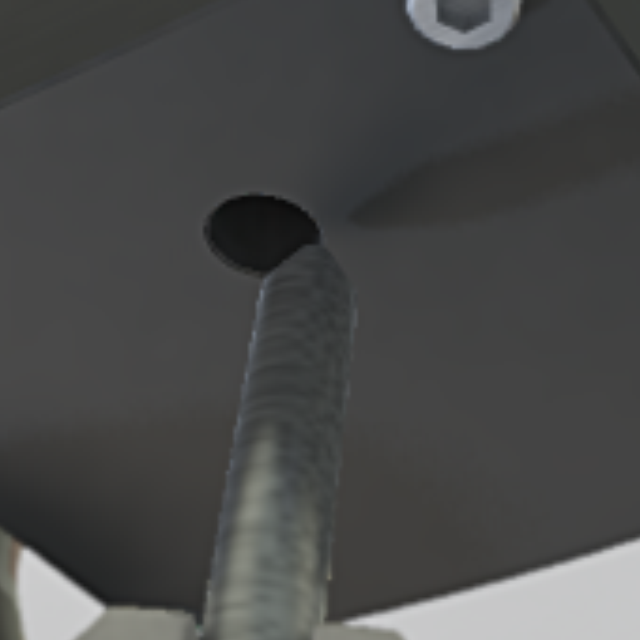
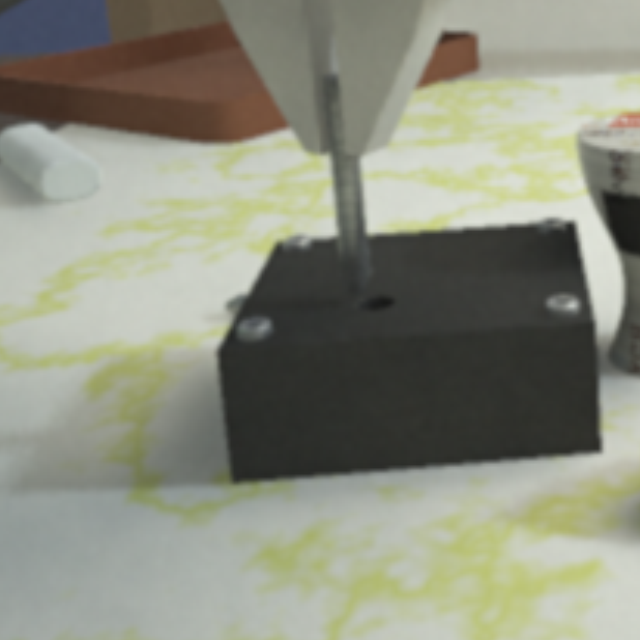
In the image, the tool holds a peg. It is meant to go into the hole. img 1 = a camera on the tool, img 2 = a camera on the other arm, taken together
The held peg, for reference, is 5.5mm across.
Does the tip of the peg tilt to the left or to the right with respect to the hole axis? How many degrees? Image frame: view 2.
0°
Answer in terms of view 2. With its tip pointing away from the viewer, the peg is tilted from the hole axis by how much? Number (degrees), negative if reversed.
0
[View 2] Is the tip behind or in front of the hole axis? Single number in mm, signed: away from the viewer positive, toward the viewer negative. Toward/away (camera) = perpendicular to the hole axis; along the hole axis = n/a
1
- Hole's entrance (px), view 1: (264, 237)
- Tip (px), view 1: (314, 255)
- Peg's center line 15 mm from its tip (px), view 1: (286, 456)
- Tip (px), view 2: (357, 291)
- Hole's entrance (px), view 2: (375, 303)
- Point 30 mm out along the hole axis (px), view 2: (361, 146)
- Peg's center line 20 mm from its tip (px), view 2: (348, 188)
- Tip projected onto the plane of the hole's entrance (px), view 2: (358, 302)
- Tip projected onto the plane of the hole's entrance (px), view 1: (318, 231)
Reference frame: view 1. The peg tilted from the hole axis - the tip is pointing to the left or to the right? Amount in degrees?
0°
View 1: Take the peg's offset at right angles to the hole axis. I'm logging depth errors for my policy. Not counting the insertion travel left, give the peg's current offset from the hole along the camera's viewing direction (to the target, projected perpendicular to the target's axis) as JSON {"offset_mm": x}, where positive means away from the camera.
{"offset_mm": -1}
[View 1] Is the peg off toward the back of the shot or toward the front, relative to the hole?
Toward the front
